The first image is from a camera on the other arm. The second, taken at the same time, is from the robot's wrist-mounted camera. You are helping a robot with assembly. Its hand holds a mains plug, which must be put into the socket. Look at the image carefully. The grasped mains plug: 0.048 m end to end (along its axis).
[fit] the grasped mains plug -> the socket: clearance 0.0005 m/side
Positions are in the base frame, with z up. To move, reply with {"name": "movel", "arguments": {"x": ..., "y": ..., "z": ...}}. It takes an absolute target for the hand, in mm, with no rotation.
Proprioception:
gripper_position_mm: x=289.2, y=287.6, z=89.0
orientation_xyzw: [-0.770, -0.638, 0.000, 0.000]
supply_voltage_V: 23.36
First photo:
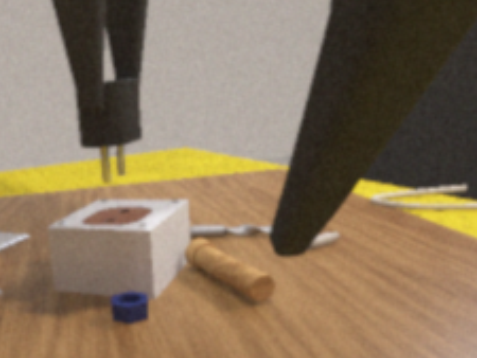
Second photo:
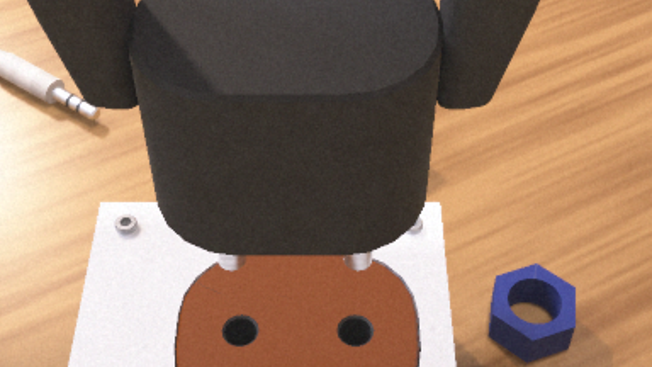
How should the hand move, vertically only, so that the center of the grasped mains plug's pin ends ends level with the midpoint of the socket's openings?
{"name": "movel", "arguments": {"x": 289.2, "y": 287.6, "z": 69.7}}

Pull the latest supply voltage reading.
23.36 V

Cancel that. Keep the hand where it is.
{"name": "movel", "arguments": {"x": 289.2, "y": 287.6, "z": 89.0}}
